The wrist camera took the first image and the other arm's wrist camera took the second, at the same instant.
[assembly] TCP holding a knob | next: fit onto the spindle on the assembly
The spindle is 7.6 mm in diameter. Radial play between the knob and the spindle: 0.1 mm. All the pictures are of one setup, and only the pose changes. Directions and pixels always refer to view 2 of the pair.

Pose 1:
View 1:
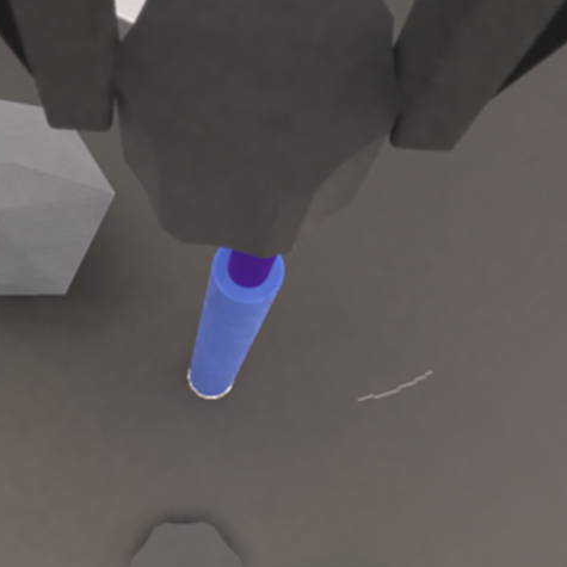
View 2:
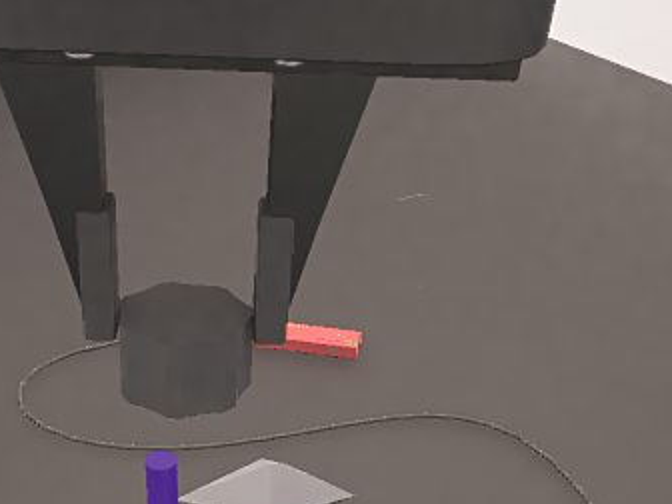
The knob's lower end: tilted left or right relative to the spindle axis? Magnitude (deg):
Left, 1°

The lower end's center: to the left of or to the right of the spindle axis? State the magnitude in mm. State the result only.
Right, 5.9 mm

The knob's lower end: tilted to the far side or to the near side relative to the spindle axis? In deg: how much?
Near side, 1°

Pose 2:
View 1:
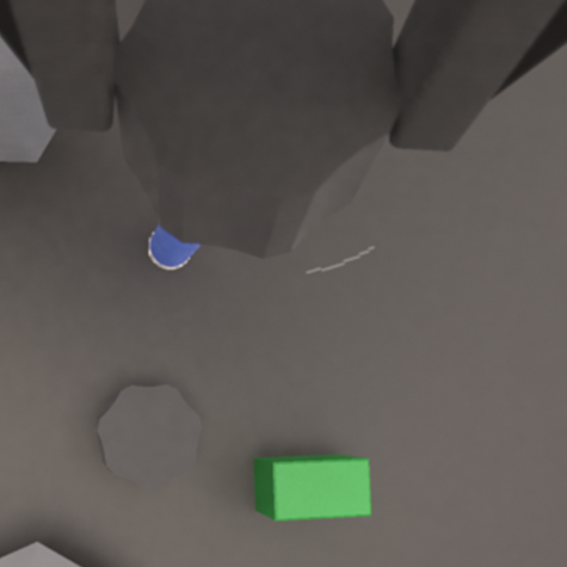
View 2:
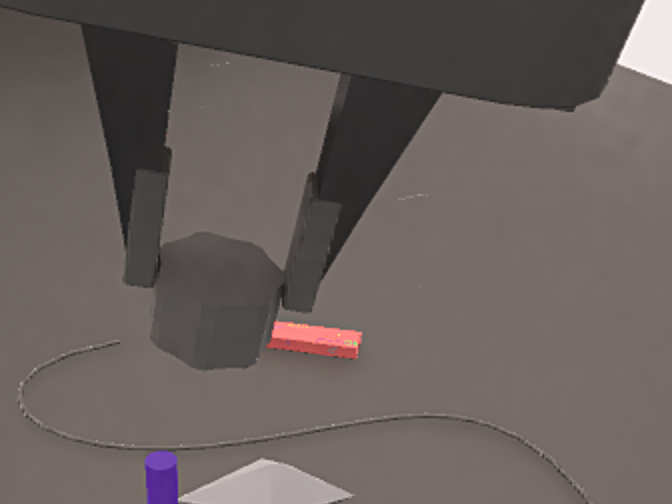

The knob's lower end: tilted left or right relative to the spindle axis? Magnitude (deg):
Left, 9°

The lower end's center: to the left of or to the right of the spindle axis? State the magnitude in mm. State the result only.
Right, 12.0 mm

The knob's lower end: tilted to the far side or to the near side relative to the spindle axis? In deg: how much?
Far side, 8°

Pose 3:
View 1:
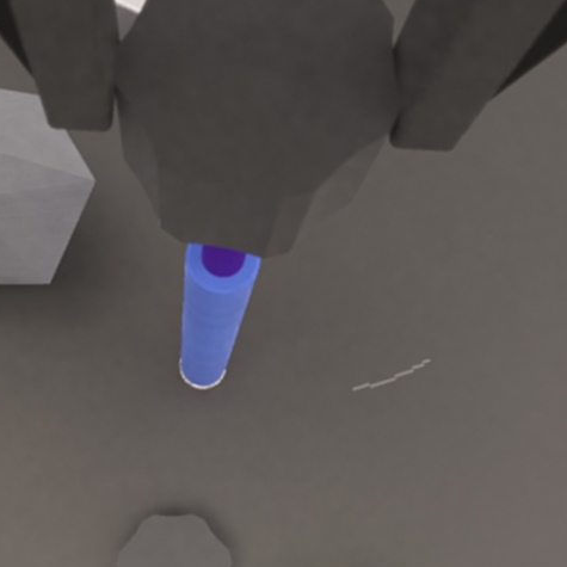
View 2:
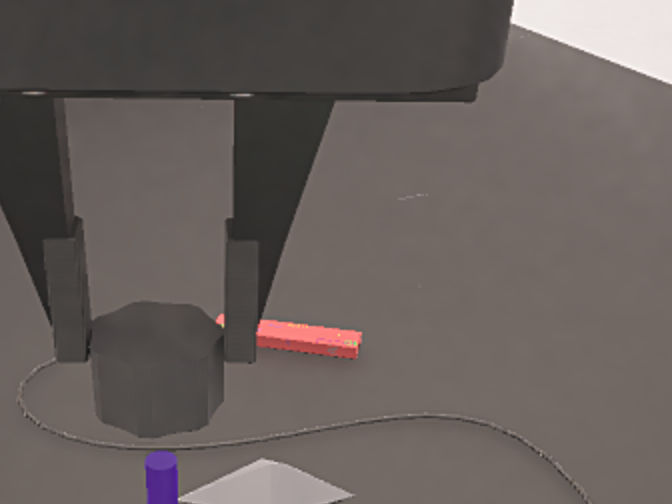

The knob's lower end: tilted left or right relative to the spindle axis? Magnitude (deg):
0°

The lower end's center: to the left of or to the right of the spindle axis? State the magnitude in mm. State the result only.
0.0 mm

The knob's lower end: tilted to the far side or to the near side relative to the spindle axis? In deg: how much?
0°

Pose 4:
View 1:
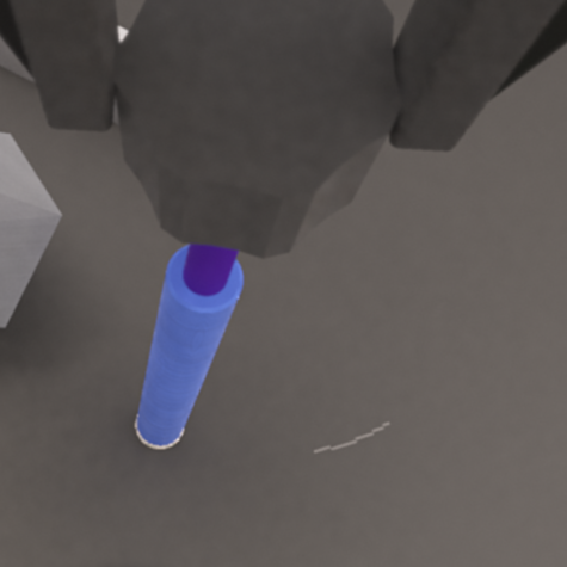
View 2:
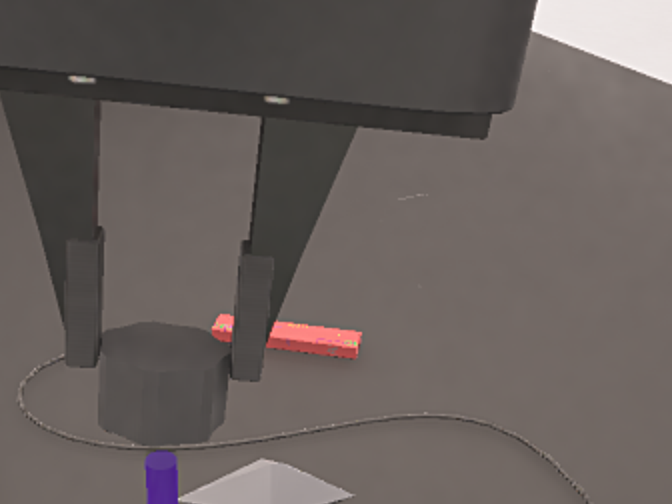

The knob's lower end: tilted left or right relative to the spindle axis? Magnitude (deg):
Left, 6°

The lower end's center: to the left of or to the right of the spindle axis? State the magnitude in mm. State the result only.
Right, 0.1 mm

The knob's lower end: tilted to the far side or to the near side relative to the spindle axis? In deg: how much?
Near side, 8°

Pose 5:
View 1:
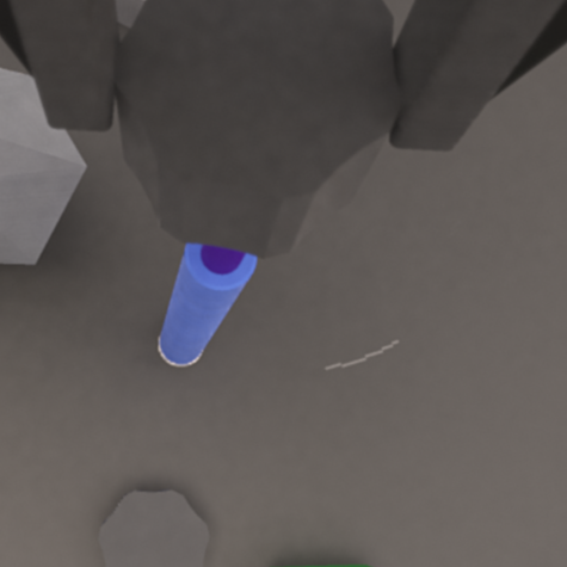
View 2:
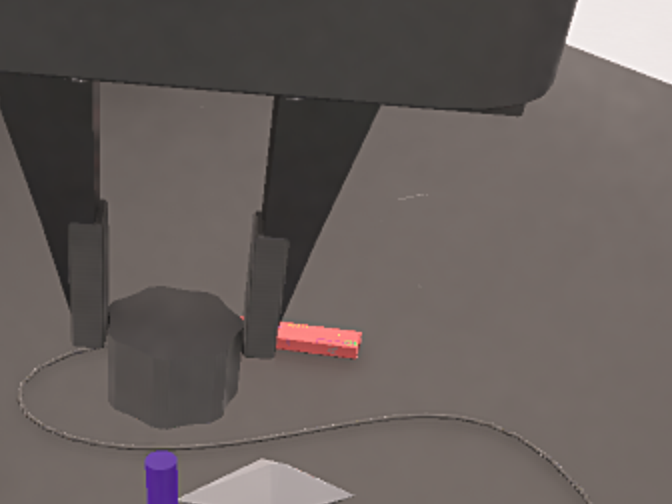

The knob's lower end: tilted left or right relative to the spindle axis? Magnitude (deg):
Left, 4°

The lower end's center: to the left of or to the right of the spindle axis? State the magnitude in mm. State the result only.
Right, 2.9 mm

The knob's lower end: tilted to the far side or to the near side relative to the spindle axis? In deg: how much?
Far side, 3°

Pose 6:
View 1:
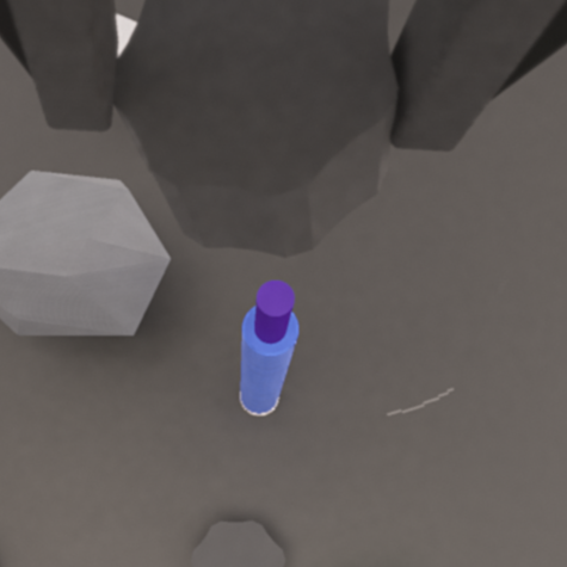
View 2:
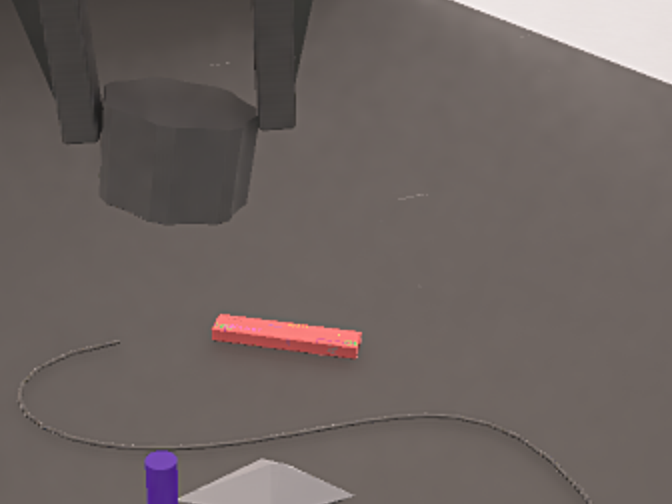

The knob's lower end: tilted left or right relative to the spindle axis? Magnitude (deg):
Left, 7°

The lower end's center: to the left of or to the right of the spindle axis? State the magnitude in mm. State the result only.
Right, 4.2 mm
